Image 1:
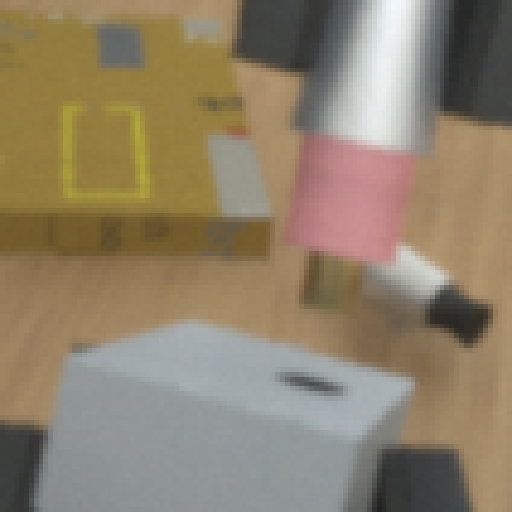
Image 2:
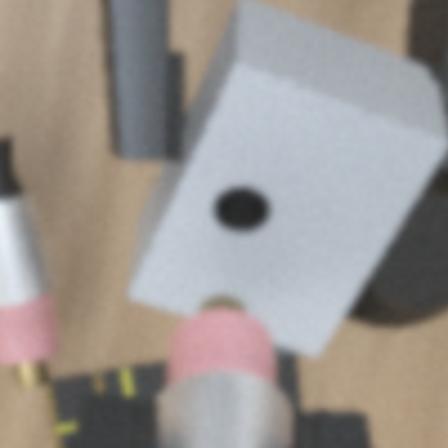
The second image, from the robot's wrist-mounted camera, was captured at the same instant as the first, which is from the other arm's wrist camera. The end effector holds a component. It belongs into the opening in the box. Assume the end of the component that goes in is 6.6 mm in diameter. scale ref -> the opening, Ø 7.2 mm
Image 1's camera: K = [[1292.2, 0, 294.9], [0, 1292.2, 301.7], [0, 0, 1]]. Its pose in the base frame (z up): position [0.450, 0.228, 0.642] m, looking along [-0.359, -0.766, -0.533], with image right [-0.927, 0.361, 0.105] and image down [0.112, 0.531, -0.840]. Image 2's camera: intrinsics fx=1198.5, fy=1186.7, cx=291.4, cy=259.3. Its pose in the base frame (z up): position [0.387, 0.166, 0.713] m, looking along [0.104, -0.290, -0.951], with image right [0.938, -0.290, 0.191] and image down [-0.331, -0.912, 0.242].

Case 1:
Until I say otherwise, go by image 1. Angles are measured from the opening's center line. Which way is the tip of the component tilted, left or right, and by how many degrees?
Right, 2 degrees
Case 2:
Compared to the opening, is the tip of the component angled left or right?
Right.
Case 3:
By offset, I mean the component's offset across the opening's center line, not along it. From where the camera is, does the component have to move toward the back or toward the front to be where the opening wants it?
front
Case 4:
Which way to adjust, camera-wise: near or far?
Near.
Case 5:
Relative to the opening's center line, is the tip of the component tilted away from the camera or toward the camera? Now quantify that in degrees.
Toward, 1°
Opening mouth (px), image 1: (311,383)
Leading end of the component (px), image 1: (327,309)
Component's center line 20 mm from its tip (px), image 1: (361,138)
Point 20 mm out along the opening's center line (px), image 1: (355,200)
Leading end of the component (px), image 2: (222,312)
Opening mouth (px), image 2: (241,209)
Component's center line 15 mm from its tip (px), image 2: (221,394)
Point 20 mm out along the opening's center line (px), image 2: (237,308)
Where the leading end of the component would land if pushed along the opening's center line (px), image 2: (223,281)
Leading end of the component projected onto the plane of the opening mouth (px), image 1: (313,364)
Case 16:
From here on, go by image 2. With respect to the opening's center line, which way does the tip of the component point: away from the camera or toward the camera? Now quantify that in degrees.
Toward, 2°
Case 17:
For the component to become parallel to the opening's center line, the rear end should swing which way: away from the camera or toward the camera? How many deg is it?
Toward, 2°
